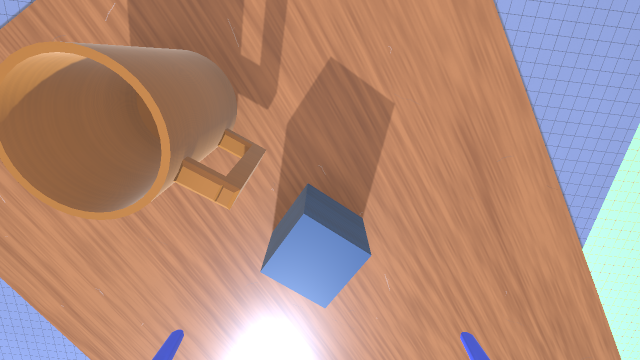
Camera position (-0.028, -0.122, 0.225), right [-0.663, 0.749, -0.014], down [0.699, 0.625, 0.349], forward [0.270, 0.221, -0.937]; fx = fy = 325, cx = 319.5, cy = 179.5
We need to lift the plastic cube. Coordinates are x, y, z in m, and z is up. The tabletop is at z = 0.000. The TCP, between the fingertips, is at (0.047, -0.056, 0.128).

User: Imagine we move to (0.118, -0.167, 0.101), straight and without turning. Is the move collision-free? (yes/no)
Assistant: yes
